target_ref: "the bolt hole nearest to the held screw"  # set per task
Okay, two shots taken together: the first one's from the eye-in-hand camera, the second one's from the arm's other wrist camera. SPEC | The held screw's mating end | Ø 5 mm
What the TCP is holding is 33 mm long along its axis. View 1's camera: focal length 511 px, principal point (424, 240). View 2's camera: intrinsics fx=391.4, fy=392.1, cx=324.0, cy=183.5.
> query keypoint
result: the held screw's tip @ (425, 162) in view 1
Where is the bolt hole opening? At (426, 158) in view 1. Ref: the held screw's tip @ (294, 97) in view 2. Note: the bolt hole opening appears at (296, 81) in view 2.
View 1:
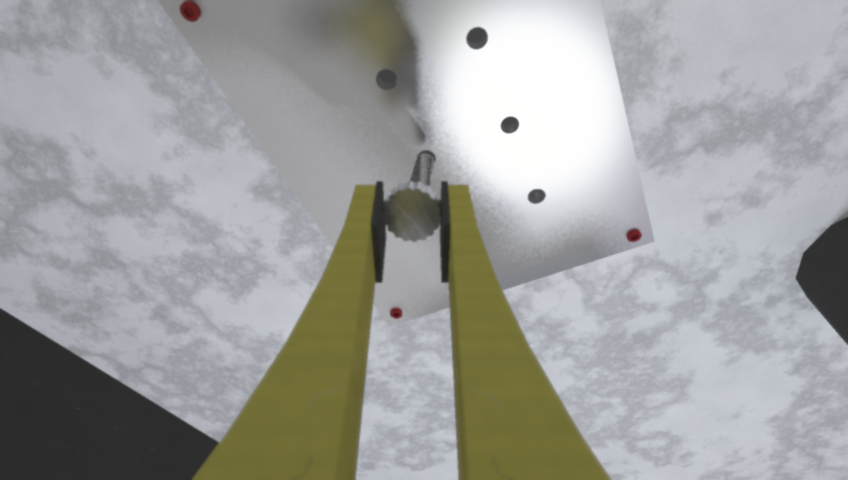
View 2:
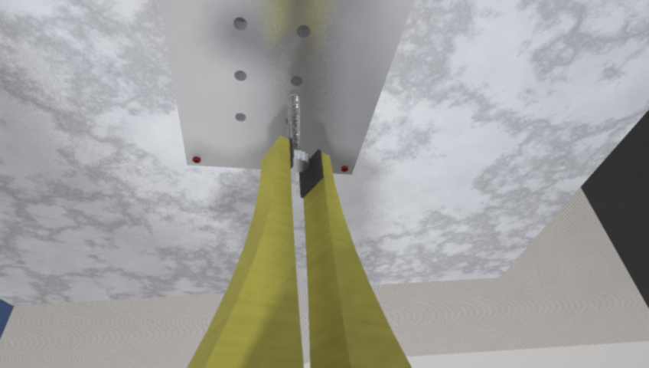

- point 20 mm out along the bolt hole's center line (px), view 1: (426, 198)
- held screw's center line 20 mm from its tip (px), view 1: (417, 191)
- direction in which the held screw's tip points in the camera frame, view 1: [0.09, -0.45, 0.89]
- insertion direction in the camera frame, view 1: [0.00, -0.60, 0.80]
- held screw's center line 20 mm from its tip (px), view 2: (294, 137)
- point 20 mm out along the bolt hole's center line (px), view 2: (297, 113)
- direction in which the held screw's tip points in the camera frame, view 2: [-0.03, -0.90, 0.44]
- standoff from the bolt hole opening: 7.6 mm
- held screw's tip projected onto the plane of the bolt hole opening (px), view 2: (293, 86)
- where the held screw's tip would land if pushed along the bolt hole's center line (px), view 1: (425, 149)
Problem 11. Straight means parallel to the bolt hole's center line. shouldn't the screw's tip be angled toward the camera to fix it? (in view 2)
no
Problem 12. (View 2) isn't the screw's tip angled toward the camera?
yes
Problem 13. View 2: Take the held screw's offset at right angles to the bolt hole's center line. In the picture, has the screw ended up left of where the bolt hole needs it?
Yes
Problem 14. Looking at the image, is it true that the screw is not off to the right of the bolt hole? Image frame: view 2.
Yes
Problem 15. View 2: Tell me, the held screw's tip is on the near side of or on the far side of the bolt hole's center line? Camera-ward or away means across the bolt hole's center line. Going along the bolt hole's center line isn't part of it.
far side
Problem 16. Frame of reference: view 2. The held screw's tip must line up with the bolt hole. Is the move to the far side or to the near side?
near side
